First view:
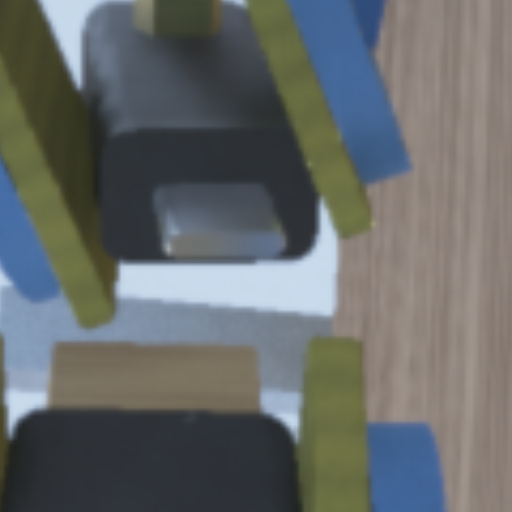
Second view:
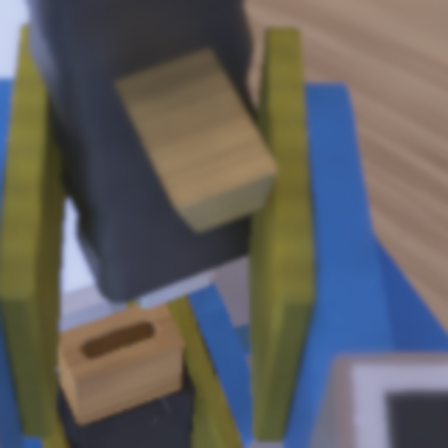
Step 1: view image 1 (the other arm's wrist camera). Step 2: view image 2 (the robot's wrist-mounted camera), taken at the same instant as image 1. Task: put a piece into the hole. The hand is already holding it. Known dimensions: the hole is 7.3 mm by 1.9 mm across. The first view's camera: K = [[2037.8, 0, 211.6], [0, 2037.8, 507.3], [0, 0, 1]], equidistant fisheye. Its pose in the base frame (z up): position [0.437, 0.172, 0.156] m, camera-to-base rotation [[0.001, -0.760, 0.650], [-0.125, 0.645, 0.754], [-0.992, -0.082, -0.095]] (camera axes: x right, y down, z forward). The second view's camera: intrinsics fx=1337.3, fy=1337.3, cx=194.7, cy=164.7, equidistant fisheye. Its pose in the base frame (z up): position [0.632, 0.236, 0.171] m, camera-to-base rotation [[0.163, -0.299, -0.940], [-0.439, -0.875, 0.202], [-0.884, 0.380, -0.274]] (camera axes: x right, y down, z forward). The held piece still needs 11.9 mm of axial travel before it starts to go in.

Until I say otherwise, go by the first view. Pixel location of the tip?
x=225, y=245
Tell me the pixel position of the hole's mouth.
x=153, y=388
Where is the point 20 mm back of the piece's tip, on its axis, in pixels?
x=194, y=139
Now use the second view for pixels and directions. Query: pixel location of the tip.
x=175, y=289
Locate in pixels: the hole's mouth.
x=119, y=338
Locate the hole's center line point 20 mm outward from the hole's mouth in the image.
x=115, y=219
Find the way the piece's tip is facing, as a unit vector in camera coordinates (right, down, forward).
[0.06, 0.58, 0.81]
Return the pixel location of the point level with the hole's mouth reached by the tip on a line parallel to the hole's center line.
x=172, y=354
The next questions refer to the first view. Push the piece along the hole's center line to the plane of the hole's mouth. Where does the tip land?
x=230, y=333
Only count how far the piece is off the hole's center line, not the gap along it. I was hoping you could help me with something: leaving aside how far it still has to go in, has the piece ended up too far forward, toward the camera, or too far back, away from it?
forward
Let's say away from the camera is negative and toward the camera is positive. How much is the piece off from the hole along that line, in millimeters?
+3 mm
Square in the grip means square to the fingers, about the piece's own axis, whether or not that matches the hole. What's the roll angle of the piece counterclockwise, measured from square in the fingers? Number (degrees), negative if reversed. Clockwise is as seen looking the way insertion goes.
22
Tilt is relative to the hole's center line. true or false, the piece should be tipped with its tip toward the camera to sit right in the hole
false
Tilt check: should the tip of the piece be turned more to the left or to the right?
left
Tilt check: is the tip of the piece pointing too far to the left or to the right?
right
